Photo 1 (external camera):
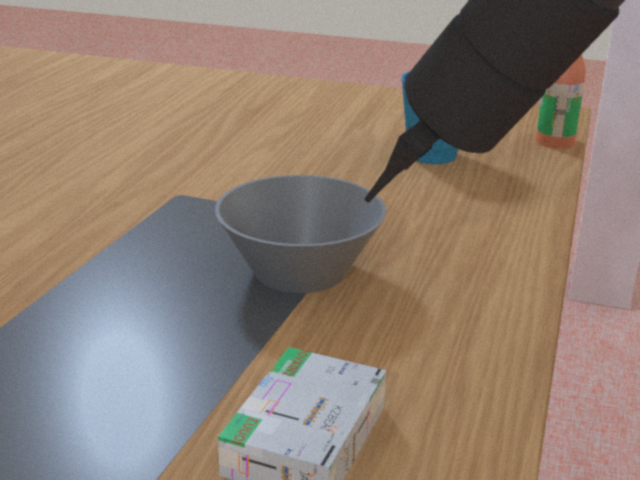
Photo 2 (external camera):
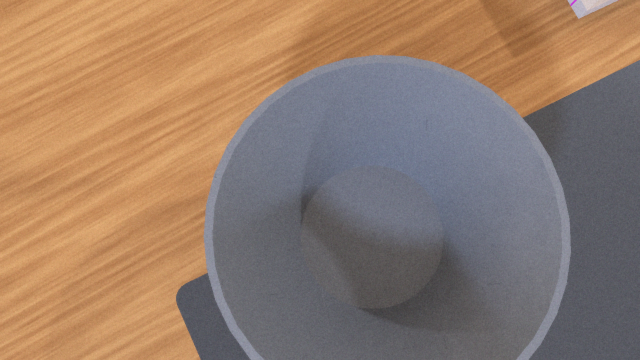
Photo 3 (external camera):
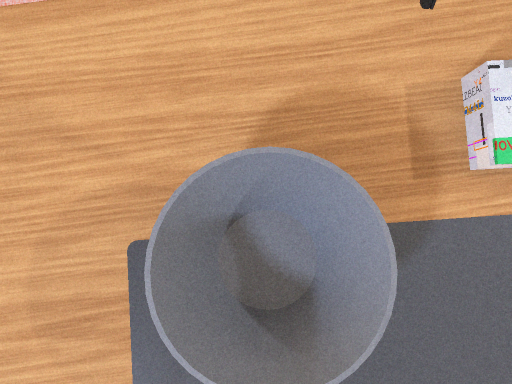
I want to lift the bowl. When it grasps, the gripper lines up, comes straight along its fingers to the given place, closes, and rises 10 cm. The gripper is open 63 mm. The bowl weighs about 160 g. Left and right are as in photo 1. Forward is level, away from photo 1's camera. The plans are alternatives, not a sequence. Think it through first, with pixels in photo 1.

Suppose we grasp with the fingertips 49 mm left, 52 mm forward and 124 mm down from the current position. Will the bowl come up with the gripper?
Open fingertips: [296, 314] and [332, 280]
Their height above the table: 17 mm
Way in: a finger hits the bowl at [368, 231].
Answer: No.

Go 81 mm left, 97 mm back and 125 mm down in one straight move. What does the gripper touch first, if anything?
Path of the gripper's tip: [386, 183] to [266, 410]
Height above the table: 141 mm to 16 mm
After 154 mm, a finger hits the box at [307, 357].
Answer: The box

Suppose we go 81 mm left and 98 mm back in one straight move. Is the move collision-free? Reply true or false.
Path of the gripper's tip: [386, 183] to [263, 244]
Height above the table: 141 mm to 141 mm
Nothing is in the way.
Answer: true
